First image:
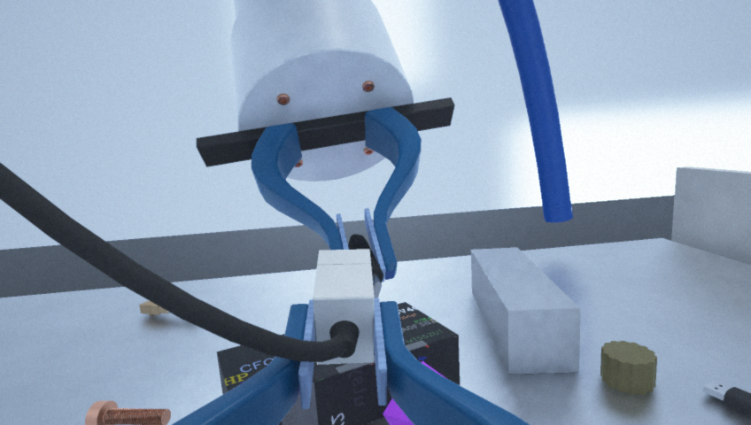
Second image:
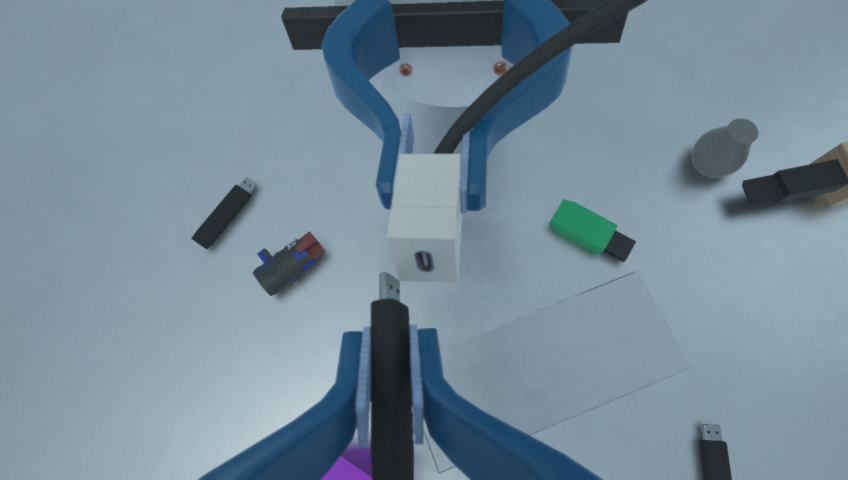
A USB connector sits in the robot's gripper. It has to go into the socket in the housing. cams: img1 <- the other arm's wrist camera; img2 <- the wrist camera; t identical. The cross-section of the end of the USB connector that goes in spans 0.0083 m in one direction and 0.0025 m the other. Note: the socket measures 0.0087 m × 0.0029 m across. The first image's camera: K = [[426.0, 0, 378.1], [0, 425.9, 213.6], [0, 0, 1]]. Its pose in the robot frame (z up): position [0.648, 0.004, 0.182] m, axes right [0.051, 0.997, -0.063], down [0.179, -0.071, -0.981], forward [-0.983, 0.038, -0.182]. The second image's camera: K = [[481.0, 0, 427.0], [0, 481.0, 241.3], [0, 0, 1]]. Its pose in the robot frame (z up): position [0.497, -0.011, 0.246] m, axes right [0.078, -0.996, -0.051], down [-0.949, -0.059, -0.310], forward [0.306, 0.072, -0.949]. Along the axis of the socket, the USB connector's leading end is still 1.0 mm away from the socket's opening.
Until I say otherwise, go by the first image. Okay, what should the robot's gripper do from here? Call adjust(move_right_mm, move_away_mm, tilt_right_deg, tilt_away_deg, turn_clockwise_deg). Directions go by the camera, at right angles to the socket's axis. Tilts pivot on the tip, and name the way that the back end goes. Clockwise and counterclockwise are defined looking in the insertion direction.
adjust(-8.9, -6.5, 7, -8, 17)

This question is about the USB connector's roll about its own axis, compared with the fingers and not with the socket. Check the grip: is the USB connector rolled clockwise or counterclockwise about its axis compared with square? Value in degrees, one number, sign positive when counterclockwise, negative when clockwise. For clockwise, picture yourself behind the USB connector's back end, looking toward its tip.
24.8
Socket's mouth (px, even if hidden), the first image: (345, 279)
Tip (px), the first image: (375, 294)
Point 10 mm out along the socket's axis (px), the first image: (345, 262)
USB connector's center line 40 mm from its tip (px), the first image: (357, 250)
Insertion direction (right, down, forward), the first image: [0.06, 0.40, -0.91]
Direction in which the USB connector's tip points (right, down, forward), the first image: [0.19, 0.26, -0.95]
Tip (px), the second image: (389, 276)
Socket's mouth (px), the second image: (424, 261)
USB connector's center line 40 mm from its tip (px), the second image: (393, 457)
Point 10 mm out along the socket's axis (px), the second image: (420, 301)
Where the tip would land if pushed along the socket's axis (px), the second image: (389, 273)
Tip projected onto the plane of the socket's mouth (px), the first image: (375, 296)

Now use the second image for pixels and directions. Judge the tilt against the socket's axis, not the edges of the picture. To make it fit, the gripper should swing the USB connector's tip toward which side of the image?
Right

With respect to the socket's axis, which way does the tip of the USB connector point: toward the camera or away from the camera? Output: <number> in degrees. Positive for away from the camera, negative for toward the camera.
-6.9

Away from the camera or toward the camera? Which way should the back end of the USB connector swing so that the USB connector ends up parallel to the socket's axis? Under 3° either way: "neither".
Toward
